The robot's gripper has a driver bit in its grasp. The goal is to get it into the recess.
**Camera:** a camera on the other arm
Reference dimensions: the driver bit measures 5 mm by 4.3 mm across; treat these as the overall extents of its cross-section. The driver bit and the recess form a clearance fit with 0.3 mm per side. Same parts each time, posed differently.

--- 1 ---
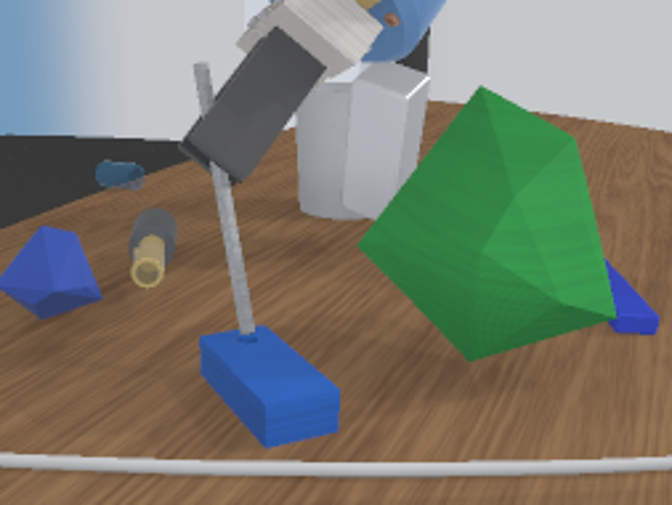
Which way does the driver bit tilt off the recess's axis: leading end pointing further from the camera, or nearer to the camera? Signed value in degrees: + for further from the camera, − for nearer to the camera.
-19
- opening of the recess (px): [247, 339]
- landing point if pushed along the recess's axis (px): [248, 337]
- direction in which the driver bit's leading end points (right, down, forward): [0.17, 0.97, 0.16]

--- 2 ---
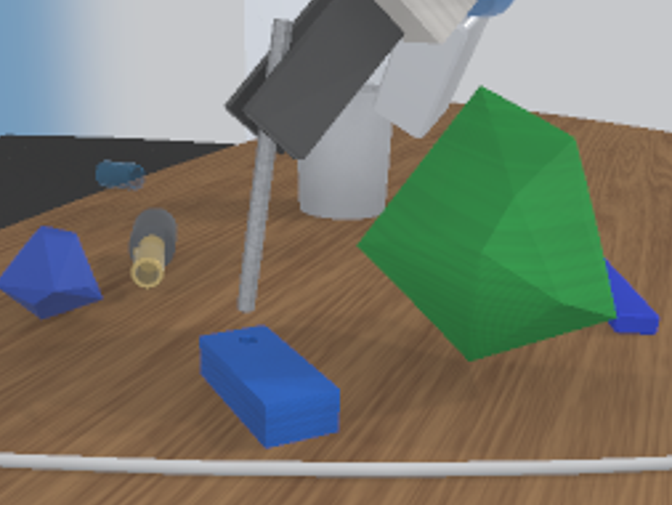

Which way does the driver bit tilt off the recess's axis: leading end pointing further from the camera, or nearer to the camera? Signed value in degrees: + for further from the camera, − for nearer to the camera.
2
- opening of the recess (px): [247, 339]
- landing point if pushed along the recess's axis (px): [245, 343]
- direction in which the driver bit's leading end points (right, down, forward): [-0.12, 0.86, 0.49]

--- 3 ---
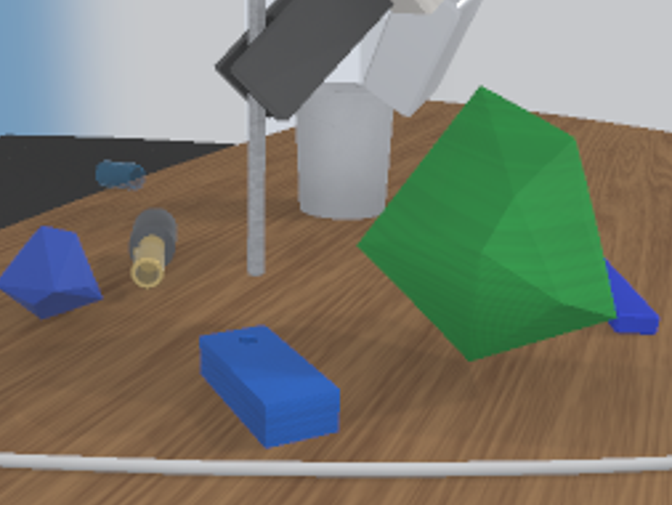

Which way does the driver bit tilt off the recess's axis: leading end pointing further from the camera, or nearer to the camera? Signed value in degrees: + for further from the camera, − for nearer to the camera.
1
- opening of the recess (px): [247, 339]
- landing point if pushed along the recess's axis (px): [256, 338]
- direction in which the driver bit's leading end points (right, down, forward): [0.00, 0.87, 0.49]

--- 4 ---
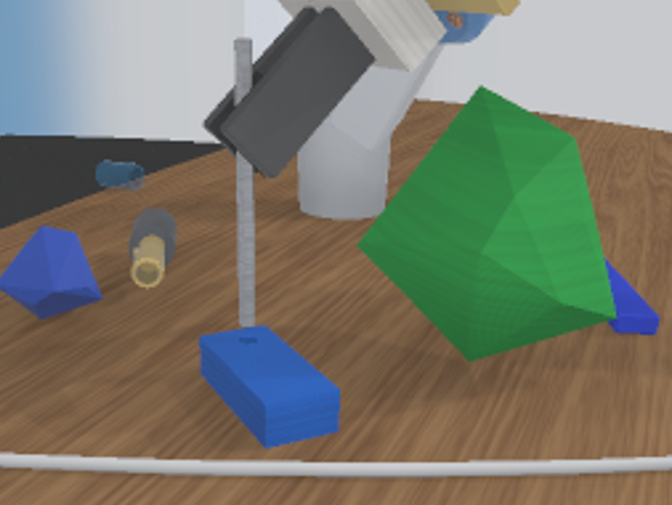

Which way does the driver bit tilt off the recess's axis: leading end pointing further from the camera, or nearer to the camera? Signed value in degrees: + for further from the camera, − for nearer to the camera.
0
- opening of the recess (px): [247, 339]
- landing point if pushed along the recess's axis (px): [247, 339]
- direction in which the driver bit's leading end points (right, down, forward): [0.01, 0.88, 0.47]
